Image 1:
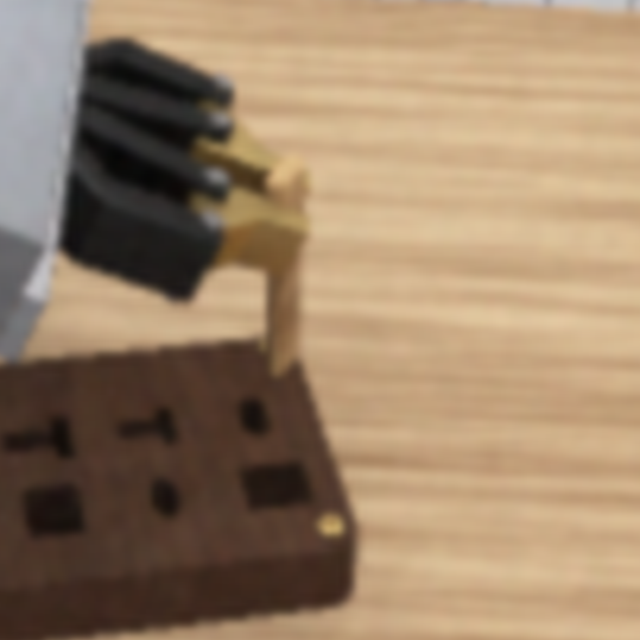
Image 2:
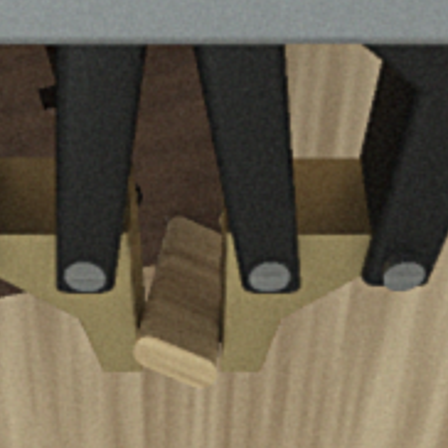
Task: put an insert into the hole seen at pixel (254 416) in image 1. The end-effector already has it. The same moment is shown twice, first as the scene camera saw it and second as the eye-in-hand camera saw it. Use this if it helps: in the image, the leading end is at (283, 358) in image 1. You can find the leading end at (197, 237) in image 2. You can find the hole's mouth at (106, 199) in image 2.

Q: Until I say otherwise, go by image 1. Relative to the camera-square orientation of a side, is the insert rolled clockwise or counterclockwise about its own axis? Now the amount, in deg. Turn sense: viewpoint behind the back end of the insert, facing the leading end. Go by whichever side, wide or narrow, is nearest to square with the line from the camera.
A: Hard to tell from this view: somewhere between 53 degrees clockwise and 10 degrees clockwise. A closer look or another angle would help.
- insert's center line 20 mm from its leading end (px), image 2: (189, 279)
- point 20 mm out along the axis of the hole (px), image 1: (256, 338)
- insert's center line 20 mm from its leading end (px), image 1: (284, 282)
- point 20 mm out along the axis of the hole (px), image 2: (91, 240)
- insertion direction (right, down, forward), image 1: [-0.05, 0.80, 0.60]
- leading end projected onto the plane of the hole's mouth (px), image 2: (197, 231)
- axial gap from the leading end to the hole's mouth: 3 mm
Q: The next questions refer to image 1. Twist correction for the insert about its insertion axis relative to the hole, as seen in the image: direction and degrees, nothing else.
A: counterclockwise 37°
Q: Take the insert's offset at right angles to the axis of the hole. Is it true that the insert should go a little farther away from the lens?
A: No
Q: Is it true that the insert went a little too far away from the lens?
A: Yes
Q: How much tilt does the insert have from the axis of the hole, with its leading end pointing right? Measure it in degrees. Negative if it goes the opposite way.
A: +1
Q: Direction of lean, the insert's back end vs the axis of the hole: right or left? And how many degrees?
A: 1 degree left
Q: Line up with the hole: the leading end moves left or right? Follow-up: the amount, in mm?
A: 5 mm left
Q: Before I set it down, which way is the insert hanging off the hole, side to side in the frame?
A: Right
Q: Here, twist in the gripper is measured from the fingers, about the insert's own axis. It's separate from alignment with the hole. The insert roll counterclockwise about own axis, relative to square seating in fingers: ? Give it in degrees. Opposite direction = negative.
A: -24
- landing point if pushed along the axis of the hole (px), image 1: (282, 369)
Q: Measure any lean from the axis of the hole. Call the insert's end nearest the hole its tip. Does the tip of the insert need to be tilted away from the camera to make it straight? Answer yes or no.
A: no
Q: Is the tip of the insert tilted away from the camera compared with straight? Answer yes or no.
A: yes
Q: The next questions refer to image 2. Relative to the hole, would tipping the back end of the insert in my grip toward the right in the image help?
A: Yes
